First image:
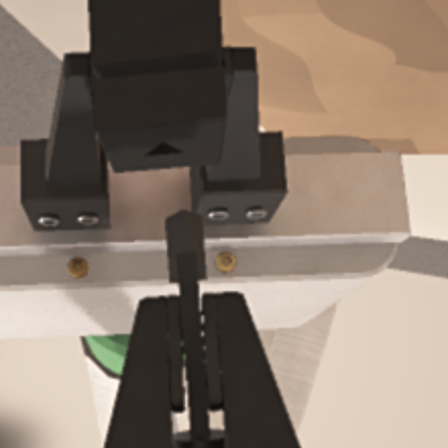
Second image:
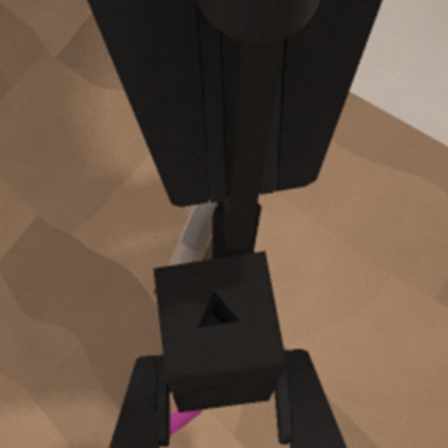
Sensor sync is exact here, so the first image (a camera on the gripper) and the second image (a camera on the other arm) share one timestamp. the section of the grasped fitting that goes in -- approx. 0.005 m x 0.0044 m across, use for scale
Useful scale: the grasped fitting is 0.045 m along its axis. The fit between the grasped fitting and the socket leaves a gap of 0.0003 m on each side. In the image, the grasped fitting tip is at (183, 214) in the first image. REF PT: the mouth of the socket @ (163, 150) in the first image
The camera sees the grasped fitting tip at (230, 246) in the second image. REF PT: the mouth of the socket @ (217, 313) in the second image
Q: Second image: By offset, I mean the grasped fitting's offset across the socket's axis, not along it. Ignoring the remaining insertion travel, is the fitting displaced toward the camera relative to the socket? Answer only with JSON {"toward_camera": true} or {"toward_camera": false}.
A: {"toward_camera": false}
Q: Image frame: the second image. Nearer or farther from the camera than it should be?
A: farther
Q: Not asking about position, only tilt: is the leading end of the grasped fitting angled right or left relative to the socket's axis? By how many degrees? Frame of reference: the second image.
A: left, 1 deg
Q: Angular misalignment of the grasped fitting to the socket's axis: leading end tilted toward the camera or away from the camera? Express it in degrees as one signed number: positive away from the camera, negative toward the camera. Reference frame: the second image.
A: -1
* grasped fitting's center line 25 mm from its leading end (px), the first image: (197, 405)
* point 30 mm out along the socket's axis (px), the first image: (175, 366)
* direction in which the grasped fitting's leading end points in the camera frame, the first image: [-0.07, -1.00, 0.03]
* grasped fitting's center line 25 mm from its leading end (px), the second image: (249, 35)
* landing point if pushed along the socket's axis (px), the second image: (228, 285)
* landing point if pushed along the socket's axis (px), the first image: (178, 138)
